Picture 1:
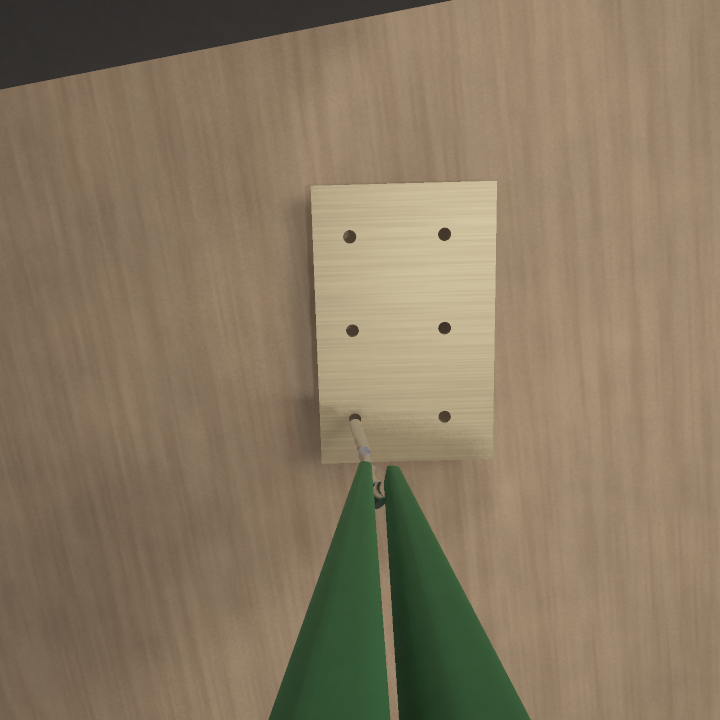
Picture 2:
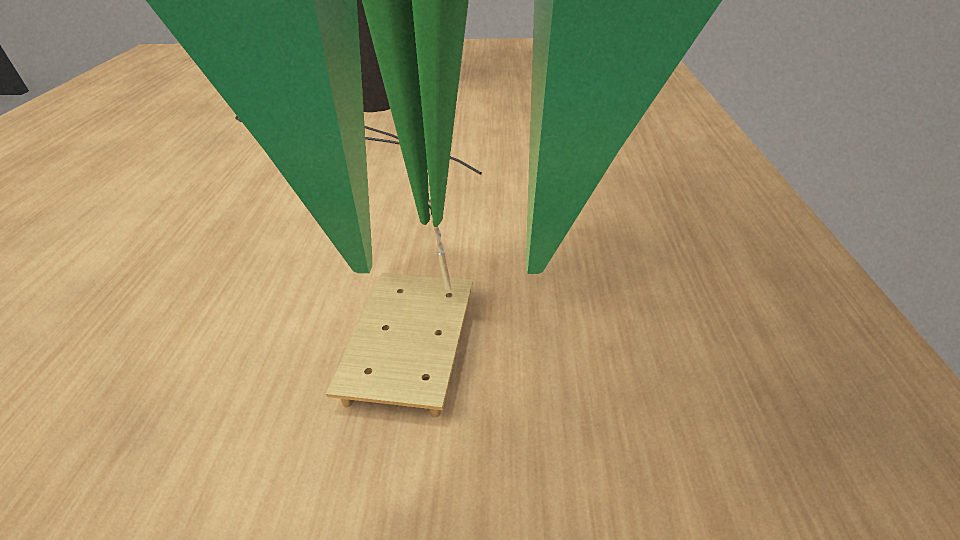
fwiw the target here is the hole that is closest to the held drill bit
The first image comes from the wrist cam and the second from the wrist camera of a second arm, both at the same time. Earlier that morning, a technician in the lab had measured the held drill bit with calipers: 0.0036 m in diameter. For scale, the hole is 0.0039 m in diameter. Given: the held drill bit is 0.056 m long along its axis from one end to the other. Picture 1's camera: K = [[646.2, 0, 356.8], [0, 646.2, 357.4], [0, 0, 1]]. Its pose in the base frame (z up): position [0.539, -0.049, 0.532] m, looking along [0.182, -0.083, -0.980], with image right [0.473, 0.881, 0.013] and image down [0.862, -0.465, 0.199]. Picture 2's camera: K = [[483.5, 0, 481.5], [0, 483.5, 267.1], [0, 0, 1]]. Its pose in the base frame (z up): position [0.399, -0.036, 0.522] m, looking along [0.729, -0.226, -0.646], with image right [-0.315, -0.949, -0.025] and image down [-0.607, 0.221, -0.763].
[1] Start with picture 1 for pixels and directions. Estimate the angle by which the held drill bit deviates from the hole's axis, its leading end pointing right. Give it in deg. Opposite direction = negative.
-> -5

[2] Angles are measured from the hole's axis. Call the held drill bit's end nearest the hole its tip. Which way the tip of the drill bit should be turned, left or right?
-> It should be turned to the right.
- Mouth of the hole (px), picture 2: (449, 295)

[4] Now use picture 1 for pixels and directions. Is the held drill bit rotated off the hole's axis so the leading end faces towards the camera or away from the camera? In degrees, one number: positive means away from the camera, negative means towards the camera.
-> -1
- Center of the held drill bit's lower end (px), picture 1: (355, 424)
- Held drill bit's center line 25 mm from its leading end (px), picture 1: (364, 453)
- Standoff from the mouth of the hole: 5.2 mm
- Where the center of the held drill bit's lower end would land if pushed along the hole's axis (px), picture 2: (449, 295)
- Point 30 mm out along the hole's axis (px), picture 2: (445, 253)
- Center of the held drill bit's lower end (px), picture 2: (448, 288)
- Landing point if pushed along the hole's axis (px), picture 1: (355, 419)
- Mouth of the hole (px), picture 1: (354, 419)
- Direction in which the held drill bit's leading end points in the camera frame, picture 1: [-0.10, -0.21, 0.97]
